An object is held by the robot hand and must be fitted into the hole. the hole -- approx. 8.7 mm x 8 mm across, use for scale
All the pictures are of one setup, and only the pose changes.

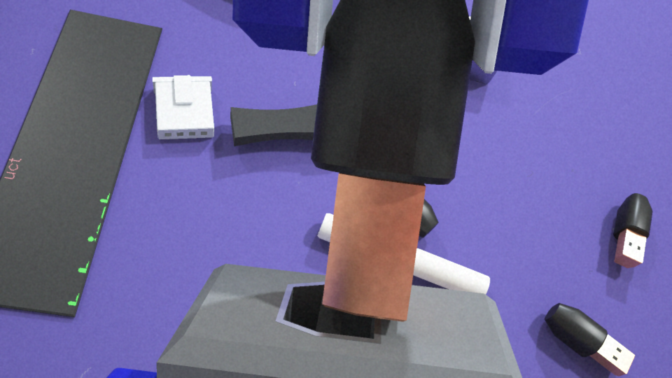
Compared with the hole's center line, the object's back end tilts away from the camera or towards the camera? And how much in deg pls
away, 12 deg
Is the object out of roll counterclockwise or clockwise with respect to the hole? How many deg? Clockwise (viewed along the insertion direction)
0 deg
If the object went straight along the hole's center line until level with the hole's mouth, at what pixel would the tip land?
(362, 312)
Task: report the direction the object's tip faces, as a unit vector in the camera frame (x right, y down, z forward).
[-0.12, 0.98, 0.12]

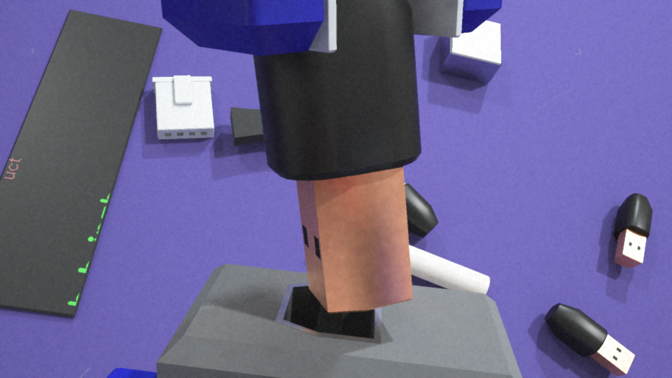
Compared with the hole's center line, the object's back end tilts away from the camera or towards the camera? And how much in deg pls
away, 4 deg
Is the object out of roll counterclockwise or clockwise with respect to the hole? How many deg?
counterclockwise, 24 deg
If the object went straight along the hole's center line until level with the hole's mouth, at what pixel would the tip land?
(354, 314)
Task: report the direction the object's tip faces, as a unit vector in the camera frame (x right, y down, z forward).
[0.10, 0.97, 0.24]

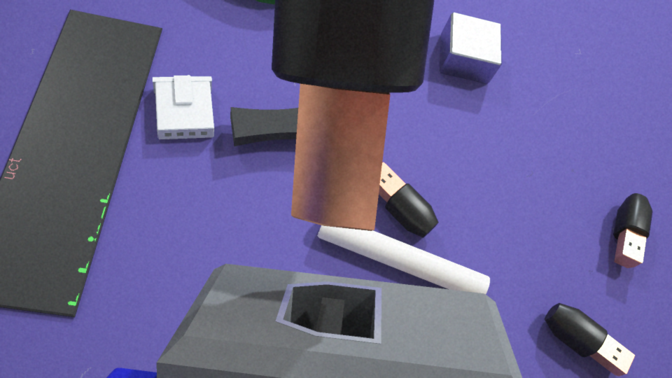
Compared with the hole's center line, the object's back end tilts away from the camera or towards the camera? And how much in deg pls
0 deg
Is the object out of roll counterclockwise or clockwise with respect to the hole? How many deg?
0 deg
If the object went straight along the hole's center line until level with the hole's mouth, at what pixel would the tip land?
(327, 295)
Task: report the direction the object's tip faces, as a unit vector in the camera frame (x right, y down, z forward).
[-0.09, 0.94, 0.32]

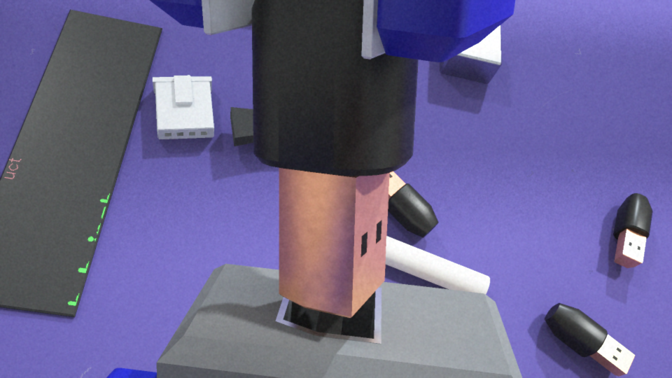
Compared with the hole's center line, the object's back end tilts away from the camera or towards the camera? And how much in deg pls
away, 4 deg
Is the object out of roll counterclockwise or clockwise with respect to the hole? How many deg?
clockwise, 19 deg
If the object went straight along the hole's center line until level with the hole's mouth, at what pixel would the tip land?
(328, 316)
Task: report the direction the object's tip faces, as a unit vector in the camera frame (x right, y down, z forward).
[-0.02, 0.97, 0.25]

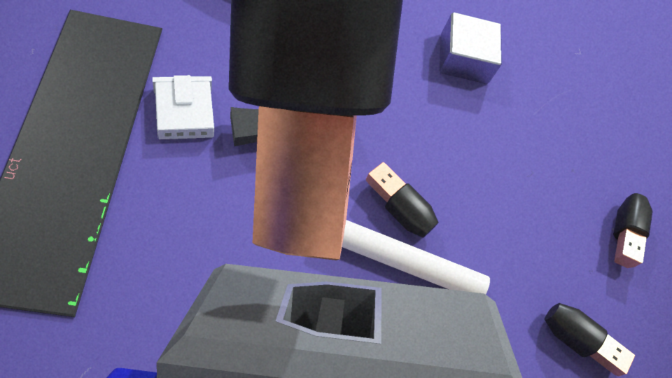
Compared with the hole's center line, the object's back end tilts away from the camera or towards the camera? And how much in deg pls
0 deg
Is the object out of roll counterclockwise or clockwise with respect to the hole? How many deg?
0 deg
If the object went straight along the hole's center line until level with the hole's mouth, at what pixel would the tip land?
(295, 311)
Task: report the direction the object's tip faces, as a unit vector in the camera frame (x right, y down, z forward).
[-0.09, 0.94, 0.32]

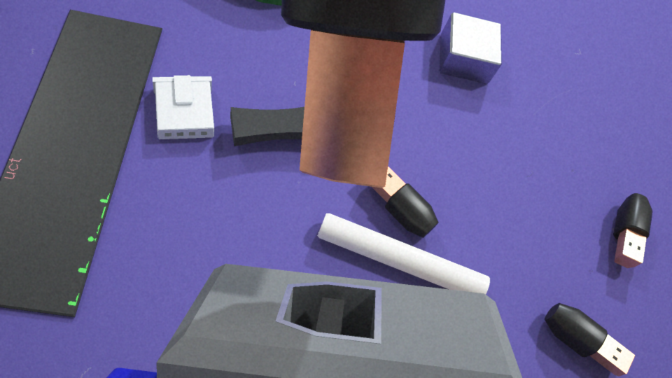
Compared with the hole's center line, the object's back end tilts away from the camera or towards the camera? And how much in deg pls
towards, 3 deg
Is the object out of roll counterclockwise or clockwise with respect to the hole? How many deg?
clockwise, 2 deg
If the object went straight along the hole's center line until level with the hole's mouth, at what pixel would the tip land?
(332, 298)
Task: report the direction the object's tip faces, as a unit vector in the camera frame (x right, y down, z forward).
[-0.10, 0.93, 0.36]

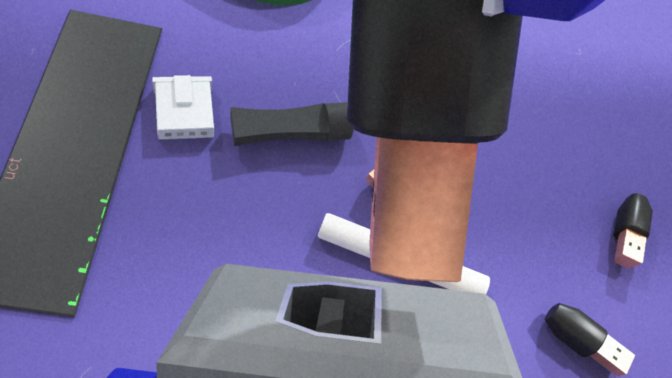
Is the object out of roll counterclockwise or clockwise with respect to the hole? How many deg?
counterclockwise, 3 deg
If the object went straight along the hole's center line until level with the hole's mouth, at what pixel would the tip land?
(403, 318)
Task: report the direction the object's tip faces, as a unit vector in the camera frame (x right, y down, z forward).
[-0.04, 0.95, 0.32]

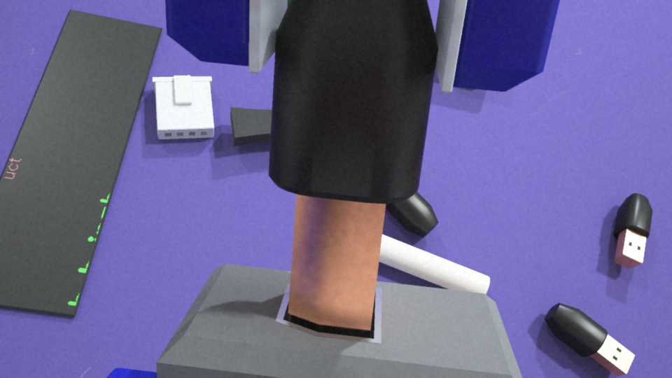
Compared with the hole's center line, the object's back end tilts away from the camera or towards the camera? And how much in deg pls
0 deg
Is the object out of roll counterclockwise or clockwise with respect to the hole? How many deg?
0 deg
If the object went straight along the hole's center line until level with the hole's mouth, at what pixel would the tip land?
(331, 307)
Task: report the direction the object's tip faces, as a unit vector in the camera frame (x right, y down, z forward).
[-0.09, 0.94, 0.32]
